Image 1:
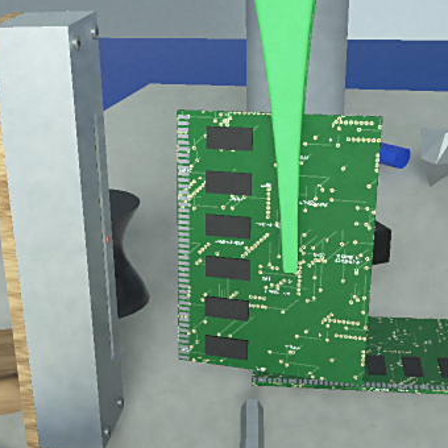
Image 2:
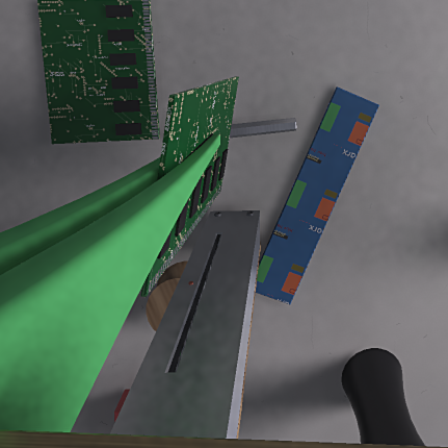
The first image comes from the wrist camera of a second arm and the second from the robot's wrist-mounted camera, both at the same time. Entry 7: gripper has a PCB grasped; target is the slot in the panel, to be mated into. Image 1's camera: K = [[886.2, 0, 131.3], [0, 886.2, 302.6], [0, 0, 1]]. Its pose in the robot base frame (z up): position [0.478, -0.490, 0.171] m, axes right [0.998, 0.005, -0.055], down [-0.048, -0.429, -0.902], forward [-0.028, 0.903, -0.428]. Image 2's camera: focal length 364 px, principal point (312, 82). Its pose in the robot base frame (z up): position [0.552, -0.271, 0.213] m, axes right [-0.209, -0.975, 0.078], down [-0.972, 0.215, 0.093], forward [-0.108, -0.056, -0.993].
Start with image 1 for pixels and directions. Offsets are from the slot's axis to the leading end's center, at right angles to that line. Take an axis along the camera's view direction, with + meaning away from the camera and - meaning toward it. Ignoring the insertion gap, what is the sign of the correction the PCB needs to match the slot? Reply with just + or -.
-
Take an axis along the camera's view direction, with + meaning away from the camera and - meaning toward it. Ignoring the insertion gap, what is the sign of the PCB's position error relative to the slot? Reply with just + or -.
+
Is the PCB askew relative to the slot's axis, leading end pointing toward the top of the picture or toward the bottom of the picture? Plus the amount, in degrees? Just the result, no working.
Up, 3 deg
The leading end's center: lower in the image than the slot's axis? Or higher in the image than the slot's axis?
Higher
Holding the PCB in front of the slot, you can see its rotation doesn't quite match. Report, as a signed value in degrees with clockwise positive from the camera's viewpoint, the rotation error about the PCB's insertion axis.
+5 degrees
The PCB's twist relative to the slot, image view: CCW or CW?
CW
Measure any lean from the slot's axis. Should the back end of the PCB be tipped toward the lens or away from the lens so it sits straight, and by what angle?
Away from the lens, 8°
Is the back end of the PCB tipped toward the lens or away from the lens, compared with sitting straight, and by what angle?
Toward the lens, 8°
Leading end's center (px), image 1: (178, 240)
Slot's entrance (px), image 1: (104, 244)
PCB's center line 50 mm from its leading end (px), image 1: (330, 254)
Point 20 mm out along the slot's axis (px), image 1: (163, 246)
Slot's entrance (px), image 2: (201, 283)
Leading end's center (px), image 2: (191, 229)
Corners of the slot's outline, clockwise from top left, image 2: (216, 234), (220, 234), (175, 366), (169, 366)
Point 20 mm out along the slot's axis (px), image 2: (201, 238)
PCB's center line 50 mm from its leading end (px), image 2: (209, 113)
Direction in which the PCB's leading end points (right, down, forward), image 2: [-0.17, 0.98, 0.08]
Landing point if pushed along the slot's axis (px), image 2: (192, 284)
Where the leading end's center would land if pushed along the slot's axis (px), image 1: (106, 237)
